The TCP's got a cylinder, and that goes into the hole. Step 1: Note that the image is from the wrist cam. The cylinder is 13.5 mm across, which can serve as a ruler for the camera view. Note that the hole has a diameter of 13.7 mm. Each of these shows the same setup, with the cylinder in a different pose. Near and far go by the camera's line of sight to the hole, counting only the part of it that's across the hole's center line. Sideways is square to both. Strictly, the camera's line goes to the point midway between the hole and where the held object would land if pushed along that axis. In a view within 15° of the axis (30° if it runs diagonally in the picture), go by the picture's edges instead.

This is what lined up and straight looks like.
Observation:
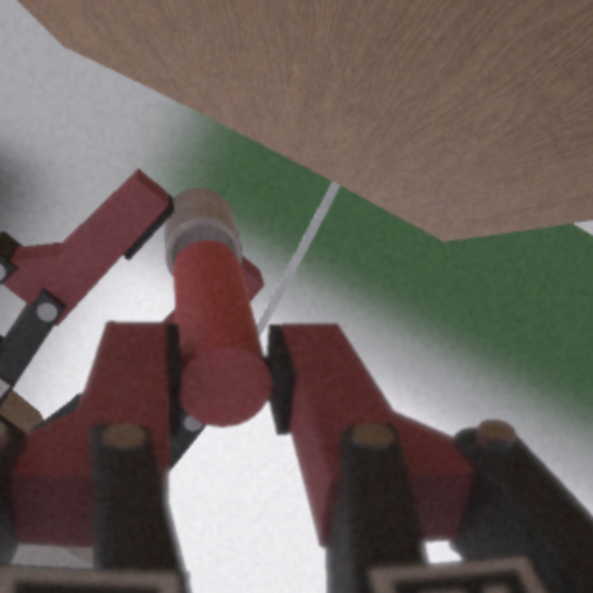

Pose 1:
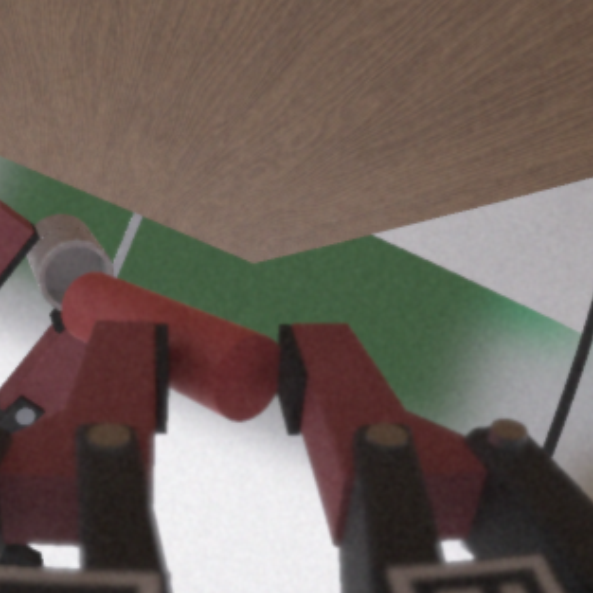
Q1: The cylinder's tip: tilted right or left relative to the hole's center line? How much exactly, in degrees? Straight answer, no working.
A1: 19° left
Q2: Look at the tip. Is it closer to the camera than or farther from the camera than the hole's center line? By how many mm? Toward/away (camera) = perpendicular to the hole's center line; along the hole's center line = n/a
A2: 0.0 mm

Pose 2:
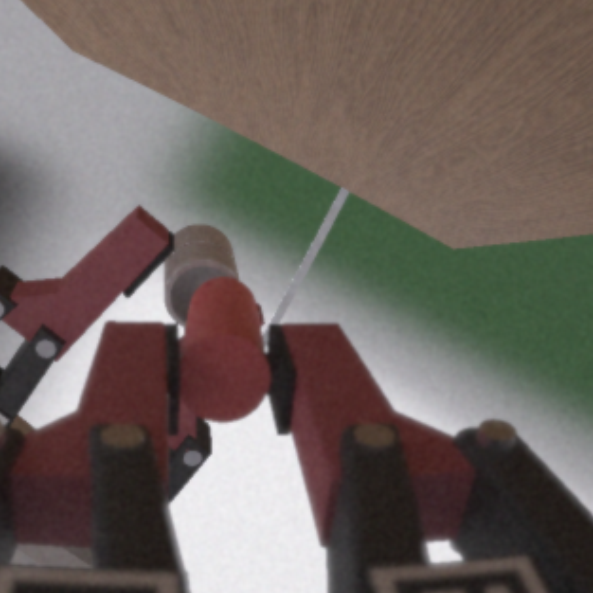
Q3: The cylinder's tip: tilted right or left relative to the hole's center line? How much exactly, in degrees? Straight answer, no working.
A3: 2° right

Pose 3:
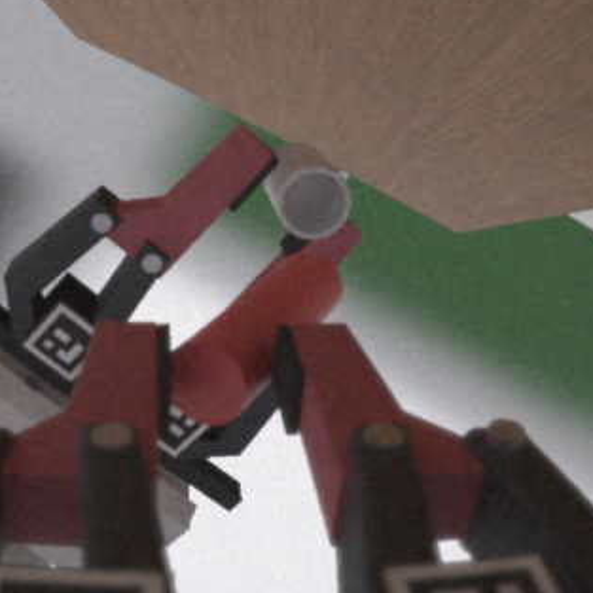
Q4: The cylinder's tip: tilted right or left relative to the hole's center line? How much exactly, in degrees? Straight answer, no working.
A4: 25° right
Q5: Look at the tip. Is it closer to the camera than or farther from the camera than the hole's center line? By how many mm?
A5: 6.6 mm farther

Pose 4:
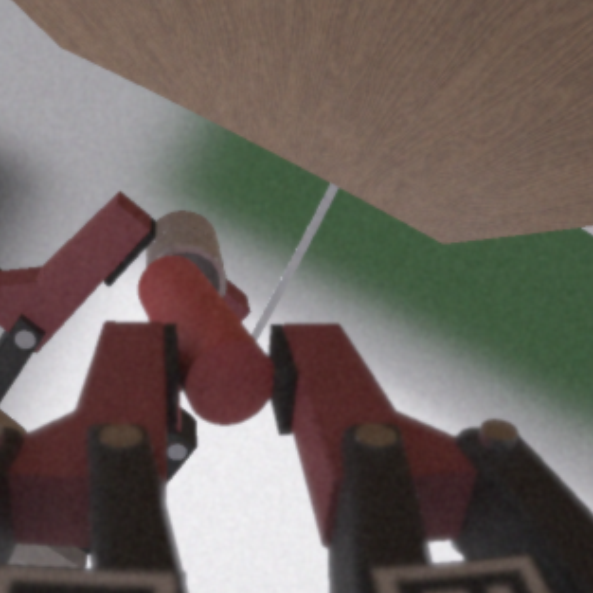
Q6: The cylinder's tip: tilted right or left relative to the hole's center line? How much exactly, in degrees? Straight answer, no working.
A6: 10° left
